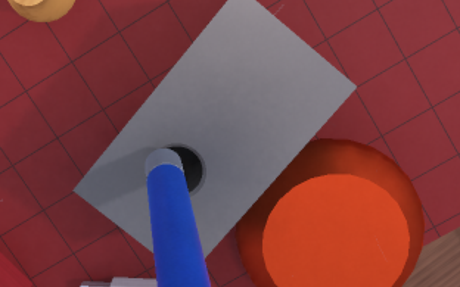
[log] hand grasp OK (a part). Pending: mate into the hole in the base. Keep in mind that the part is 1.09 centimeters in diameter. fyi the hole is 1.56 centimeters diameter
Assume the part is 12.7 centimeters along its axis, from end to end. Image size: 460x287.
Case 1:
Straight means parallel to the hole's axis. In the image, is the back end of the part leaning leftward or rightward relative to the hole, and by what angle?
Rightward, 12°

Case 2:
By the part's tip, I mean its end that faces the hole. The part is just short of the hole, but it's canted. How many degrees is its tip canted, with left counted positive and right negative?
+12°

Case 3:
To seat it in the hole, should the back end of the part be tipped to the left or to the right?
left

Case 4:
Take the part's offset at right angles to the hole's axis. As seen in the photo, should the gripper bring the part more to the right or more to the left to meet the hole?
It should bring it more to the right.

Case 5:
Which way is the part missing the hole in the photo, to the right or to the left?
It's missing it to the left.

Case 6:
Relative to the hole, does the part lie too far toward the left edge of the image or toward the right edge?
It lies too far toward the left edge.

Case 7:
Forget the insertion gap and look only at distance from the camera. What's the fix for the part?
Move it away from the camera.

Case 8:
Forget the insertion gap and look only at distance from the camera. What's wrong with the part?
Too close to the camera.

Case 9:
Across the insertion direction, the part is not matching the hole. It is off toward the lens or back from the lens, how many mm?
Toward the lens, 2 mm.

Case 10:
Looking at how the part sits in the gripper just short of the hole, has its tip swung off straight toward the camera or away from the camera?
Its tip has swung 6° toward the camera.

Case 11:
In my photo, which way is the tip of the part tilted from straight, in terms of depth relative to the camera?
Toward the camera

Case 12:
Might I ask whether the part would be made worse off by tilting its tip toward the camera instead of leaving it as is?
Yes
